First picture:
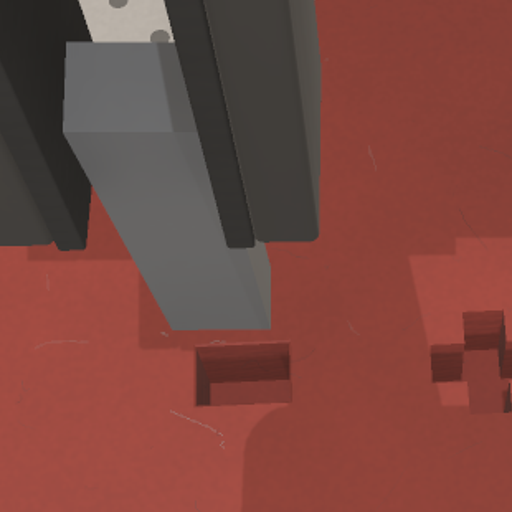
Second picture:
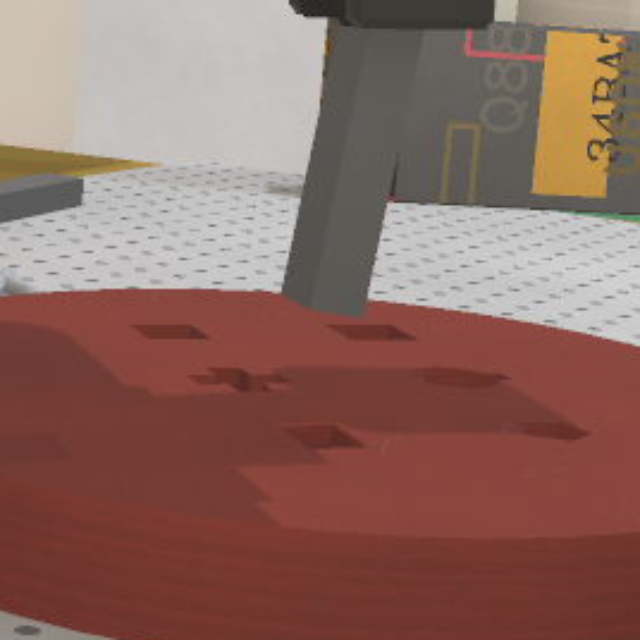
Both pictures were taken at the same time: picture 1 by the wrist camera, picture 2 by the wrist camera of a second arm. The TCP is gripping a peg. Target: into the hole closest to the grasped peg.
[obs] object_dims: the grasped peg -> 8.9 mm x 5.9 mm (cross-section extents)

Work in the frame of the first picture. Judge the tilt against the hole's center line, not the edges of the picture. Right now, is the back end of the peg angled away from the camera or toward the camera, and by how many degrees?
Toward the camera, 8 degrees
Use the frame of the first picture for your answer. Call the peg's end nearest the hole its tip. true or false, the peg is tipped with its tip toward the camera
false
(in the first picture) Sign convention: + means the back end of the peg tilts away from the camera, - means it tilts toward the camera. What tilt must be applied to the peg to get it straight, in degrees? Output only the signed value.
+8
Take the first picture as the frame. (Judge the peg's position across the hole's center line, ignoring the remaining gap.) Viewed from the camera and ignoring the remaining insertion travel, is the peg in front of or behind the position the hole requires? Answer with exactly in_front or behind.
behind
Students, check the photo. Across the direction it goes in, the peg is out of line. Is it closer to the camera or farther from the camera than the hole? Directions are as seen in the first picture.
Farther
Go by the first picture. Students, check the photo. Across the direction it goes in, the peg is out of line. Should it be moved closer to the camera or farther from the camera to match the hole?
Closer
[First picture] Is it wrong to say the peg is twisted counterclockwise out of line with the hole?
Yes
